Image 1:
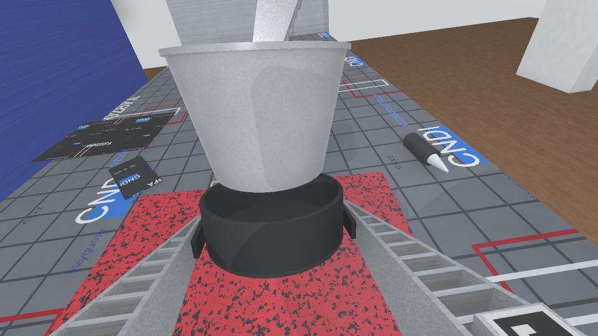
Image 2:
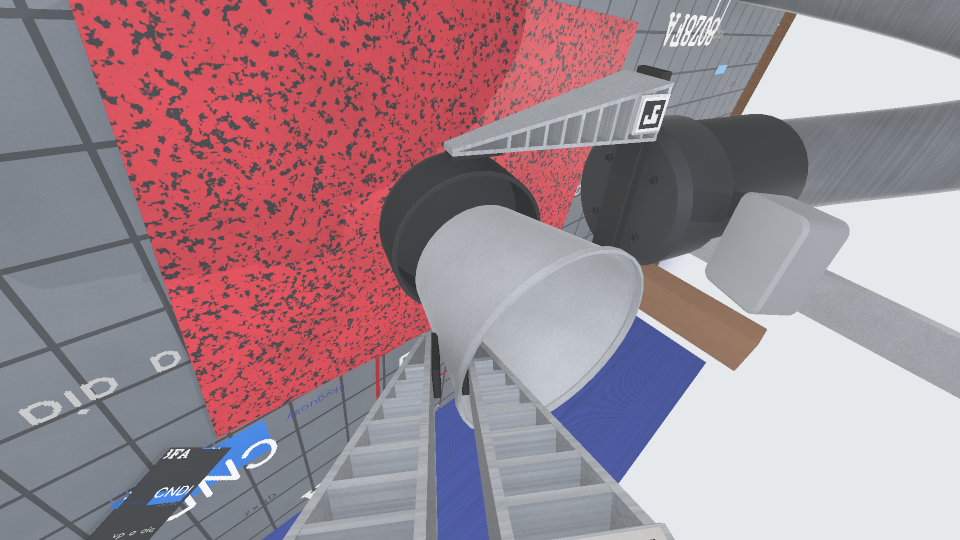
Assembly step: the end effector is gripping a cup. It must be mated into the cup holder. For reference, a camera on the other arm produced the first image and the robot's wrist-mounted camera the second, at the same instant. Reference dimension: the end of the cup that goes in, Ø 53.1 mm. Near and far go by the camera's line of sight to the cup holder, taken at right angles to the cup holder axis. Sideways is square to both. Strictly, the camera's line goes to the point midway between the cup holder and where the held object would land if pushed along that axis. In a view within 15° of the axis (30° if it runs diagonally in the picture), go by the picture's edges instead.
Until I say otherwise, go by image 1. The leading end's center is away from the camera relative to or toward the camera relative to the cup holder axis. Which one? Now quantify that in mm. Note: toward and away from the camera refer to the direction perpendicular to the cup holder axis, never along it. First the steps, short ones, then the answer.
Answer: Image 1: leading end at [270, 166], cup holder at [272, 188]
Image 2: leading end at [474, 263], cup holder at [471, 248]
Let g be the gap along the axis, d the offset away from image 1's camera, and s the offset to the right in image 1
s ≈ -0.3 mm
In image 1 it looks 11.3 mm out along the axis: 0.94 g + 0.35 d = 11.3
In image 2 it looks -2.9 mm across the axis (right is positive): -0.85 d + 0.53 s = -2.9
Solving: g = 10.8 mm, d = 3.2 mm
Final answer: Away, 3.2 mm
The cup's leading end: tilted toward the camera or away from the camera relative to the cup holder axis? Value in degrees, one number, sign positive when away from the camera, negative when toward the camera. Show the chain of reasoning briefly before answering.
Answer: If it were straight, the cup would be seen about 74° from end-on
It's seen about 67° from end-on
Its back end leans 74 - 67 = 7° toward the camera, so its leading end points away from the camera
Final answer: 7
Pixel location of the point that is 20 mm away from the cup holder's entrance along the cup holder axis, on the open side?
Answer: [269, 150]
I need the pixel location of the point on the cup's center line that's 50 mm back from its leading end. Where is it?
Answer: [260, 58]
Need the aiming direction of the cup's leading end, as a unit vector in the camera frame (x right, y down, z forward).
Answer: [0.04, 0.91, 0.40]
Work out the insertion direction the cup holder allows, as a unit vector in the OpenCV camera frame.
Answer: [0.05, 0.96, 0.28]
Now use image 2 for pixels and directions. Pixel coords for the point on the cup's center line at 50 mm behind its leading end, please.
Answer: [551, 342]
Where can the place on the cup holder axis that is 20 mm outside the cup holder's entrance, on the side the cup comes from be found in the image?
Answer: [491, 273]
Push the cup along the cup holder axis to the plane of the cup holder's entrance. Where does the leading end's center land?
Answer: [464, 250]
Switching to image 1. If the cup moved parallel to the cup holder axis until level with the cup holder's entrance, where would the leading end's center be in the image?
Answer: [271, 186]
